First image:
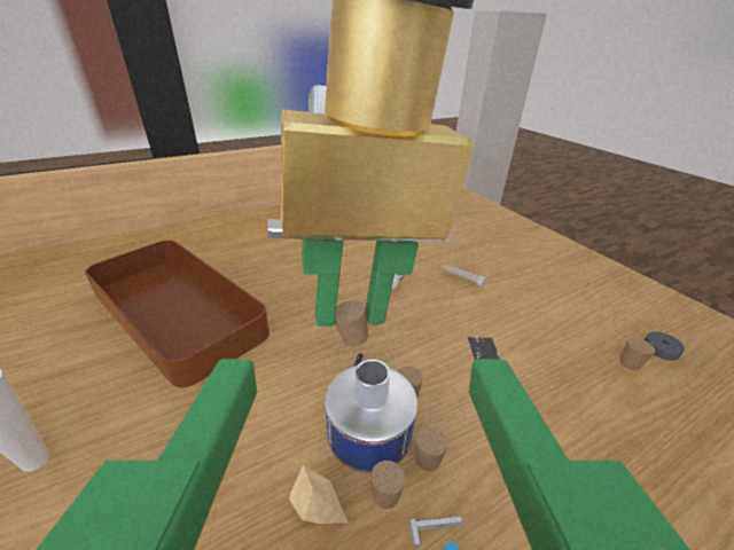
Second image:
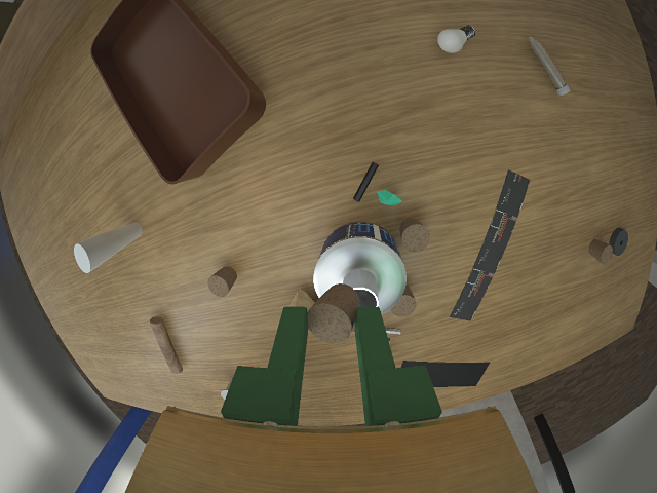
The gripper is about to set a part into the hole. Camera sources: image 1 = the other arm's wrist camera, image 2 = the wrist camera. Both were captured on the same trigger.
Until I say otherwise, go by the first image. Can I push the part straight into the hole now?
No. Swing the part's tail end 12° right, pivoting on its leading end. Move the part 13.9 mm right and 14.6 mm to the near side. Then guide it straight in.
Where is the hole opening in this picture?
[372, 372]
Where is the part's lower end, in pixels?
[355, 337]
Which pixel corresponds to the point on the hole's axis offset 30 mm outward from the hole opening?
[374, 343]
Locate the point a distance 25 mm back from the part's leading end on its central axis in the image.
[348, 312]
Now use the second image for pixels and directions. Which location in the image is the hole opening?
[359, 303]
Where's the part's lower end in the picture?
[342, 298]
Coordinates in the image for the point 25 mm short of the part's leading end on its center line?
[328, 323]
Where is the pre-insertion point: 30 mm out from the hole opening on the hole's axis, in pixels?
[358, 331]
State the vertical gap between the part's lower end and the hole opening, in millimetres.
21.9 mm
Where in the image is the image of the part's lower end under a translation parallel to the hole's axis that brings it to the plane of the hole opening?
[345, 280]
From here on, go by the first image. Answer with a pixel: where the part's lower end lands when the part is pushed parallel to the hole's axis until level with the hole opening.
[355, 357]
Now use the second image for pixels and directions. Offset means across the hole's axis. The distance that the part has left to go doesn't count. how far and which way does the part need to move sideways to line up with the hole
10.5 mm right
